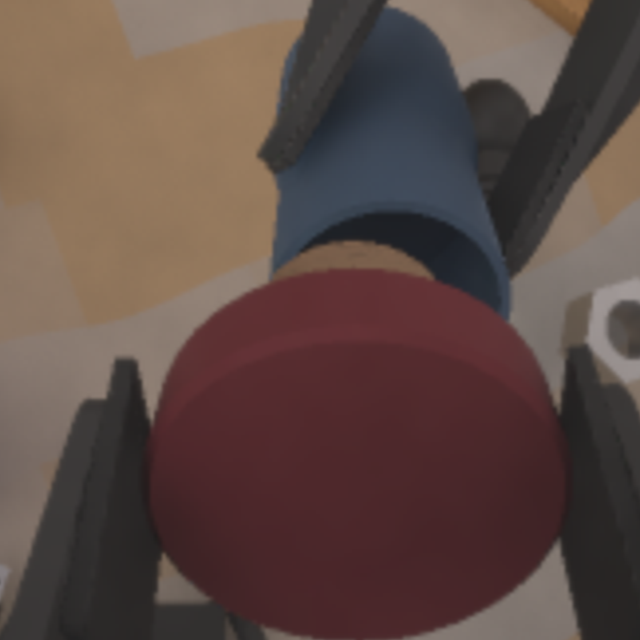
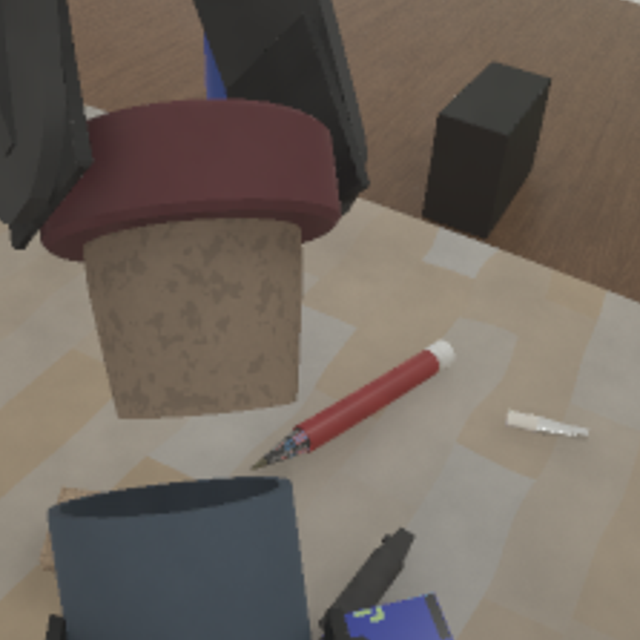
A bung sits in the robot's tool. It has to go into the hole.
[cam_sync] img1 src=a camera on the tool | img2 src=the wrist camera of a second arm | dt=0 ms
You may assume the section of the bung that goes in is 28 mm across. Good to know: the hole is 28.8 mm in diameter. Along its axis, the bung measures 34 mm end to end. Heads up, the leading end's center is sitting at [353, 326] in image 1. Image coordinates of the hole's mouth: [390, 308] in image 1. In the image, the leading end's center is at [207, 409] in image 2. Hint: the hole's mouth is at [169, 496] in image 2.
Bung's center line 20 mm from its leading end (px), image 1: [355, 421]
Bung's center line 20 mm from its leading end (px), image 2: [193, 255]
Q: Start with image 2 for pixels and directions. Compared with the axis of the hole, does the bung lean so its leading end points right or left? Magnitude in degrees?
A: 2 degrees left
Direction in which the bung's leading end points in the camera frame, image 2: [0.10, 0.98, -0.15]
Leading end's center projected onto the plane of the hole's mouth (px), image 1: [351, 282]
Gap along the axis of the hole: 10.7 mm
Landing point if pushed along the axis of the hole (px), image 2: [217, 491]
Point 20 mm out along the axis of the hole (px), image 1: [399, 397]
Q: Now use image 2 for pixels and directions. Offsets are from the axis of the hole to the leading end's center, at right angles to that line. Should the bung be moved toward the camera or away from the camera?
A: away from the camera
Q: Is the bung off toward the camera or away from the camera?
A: toward the camera
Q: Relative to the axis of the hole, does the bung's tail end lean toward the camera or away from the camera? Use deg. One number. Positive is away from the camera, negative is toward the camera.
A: -2
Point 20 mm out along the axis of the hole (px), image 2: [150, 343]
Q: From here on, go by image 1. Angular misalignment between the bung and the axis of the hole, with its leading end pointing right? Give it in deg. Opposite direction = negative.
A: 0
